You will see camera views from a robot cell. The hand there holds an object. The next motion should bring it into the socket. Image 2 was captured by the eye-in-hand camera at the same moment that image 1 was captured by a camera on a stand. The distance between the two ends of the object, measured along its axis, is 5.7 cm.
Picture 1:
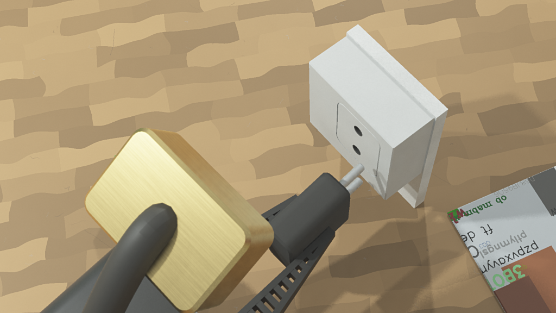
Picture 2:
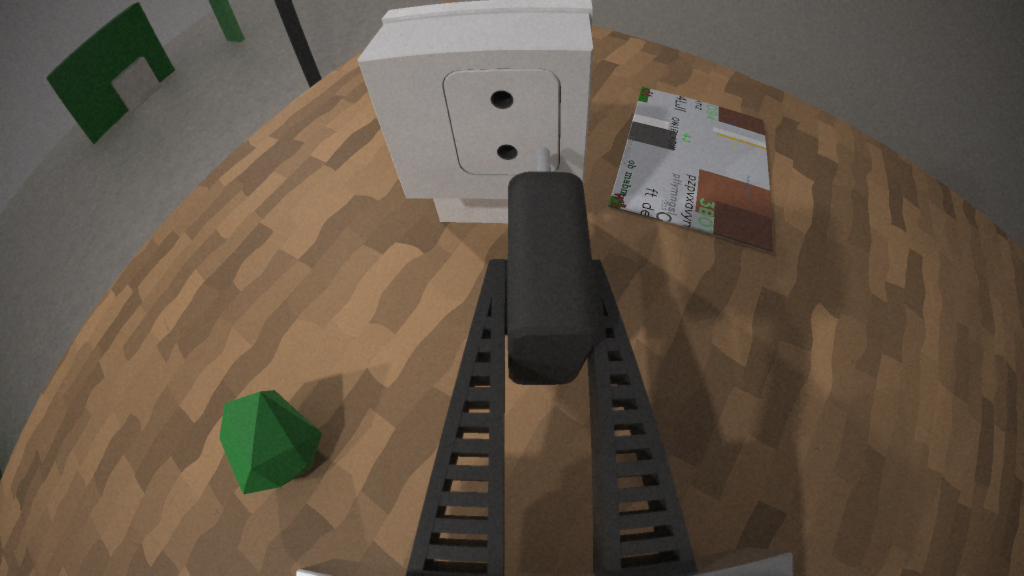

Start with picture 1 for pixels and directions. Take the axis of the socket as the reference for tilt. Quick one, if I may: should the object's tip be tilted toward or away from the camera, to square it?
Away

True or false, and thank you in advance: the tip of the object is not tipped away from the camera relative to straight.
True

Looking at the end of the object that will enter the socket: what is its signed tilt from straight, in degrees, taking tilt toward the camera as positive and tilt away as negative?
2°

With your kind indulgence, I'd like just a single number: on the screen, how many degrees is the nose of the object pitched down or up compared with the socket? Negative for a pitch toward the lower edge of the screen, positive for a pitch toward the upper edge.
+6°

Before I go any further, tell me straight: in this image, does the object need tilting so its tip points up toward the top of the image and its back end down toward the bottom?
No

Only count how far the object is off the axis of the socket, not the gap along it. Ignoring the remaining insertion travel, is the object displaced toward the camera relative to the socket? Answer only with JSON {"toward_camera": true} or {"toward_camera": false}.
{"toward_camera": false}

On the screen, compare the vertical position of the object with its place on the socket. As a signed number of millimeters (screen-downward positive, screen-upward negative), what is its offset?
+13.8 mm
